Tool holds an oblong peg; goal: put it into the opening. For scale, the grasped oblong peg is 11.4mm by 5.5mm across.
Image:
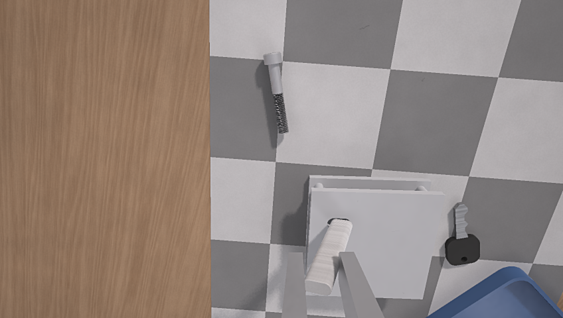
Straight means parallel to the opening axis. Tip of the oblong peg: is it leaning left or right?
Right.
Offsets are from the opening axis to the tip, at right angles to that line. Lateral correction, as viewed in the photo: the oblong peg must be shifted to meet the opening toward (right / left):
Left
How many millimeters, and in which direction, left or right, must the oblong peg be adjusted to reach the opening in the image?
1.5 mm, left
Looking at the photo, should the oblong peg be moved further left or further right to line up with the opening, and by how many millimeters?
Further left, 1.5 mm
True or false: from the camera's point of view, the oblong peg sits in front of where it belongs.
True
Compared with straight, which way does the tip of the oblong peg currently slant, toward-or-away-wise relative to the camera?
Away from the camera
